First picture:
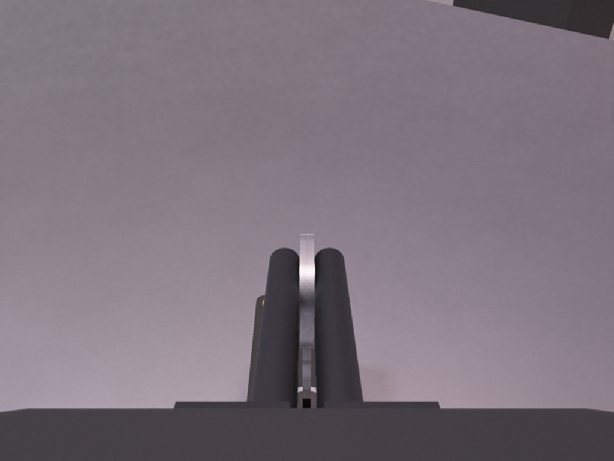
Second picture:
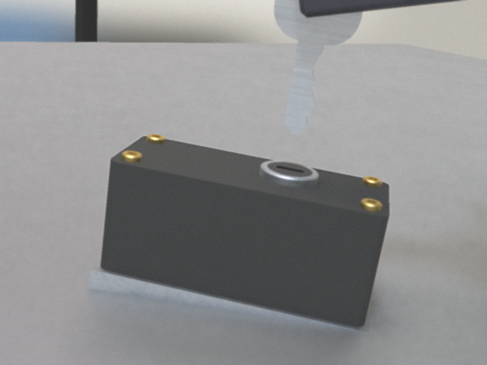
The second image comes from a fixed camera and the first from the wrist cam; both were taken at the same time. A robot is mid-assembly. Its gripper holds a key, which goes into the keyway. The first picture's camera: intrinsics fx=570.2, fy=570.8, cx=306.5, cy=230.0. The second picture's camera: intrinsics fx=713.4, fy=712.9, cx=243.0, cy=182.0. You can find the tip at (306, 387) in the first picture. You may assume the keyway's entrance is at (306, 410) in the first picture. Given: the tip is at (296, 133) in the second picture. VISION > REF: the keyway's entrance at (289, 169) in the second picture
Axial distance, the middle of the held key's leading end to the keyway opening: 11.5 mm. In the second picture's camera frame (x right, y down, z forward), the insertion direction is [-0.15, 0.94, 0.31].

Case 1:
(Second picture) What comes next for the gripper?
It's lined up and straight, so push it straight in.

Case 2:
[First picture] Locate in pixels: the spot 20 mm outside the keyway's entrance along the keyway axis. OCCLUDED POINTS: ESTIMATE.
(306, 369)

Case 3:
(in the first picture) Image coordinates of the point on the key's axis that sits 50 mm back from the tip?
(307, 261)

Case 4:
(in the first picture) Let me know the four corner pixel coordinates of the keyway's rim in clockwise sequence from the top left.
(302, 398), (310, 398), (311, 422), (302, 422)

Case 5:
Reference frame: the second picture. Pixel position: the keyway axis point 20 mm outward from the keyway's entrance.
(301, 106)

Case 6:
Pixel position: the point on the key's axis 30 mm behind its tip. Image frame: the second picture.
(313, 34)

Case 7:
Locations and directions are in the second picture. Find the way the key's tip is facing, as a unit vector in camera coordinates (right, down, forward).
[-0.15, 0.94, 0.31]

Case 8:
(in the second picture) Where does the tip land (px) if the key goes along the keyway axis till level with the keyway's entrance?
(289, 169)

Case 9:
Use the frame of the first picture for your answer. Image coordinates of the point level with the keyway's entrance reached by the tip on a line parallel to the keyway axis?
(306, 410)

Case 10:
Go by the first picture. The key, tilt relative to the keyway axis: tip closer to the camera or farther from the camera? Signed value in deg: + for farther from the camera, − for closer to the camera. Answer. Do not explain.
0
